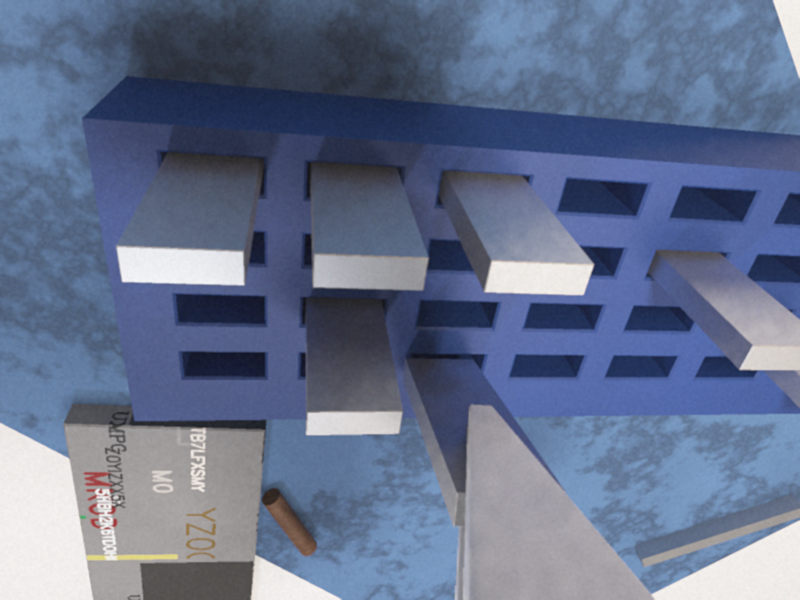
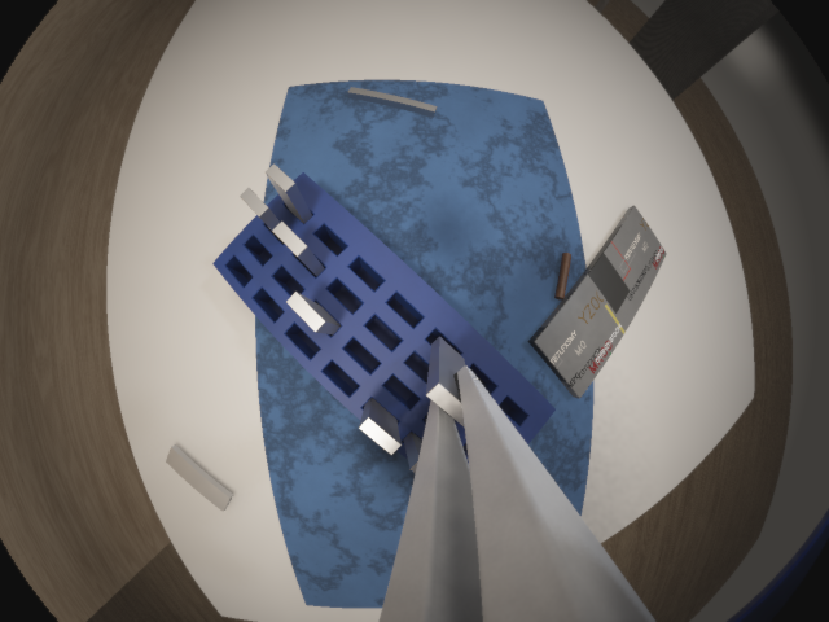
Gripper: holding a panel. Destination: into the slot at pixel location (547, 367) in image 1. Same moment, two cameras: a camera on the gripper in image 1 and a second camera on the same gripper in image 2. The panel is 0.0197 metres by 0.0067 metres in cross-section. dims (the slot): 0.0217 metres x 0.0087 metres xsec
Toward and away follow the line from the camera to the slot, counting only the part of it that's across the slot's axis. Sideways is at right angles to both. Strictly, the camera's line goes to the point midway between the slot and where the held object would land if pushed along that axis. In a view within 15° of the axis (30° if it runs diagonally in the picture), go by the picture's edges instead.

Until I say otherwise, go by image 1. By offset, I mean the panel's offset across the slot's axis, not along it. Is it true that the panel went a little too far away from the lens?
No

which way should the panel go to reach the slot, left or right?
right

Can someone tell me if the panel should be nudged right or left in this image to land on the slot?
It should be nudged right.

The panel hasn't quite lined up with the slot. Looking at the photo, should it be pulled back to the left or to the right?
It should be pulled back to the right.

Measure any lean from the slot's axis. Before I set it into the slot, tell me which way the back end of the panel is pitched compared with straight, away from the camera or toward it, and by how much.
Toward the camera by 18°

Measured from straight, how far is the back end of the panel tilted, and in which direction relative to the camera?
18°, toward the camera

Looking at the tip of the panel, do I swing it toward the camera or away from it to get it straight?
Toward

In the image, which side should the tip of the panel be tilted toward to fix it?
Right

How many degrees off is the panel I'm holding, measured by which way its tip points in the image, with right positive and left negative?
-7°
